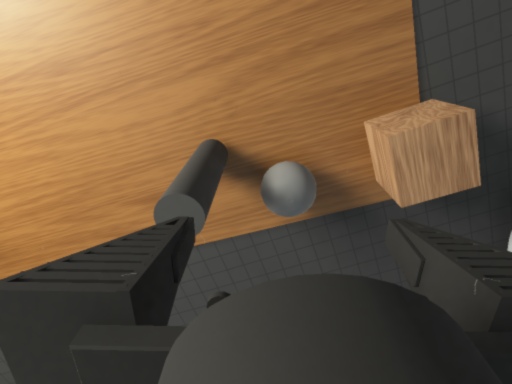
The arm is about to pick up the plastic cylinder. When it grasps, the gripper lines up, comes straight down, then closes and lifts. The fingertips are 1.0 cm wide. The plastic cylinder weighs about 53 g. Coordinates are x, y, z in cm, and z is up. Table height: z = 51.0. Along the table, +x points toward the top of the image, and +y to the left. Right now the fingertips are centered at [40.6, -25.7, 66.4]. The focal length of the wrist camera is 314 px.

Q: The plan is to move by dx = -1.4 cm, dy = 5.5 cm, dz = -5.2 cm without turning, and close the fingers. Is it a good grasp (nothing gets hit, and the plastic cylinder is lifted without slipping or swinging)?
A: Yes.

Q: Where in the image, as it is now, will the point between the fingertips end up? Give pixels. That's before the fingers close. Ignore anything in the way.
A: [177, 201]

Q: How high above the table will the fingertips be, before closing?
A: 10.1 cm

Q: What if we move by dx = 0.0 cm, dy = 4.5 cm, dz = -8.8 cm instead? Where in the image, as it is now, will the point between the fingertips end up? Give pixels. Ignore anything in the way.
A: [205, 157]

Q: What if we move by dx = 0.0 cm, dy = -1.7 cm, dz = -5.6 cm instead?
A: [313, 175]

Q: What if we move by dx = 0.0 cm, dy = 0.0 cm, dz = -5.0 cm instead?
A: [282, 180]
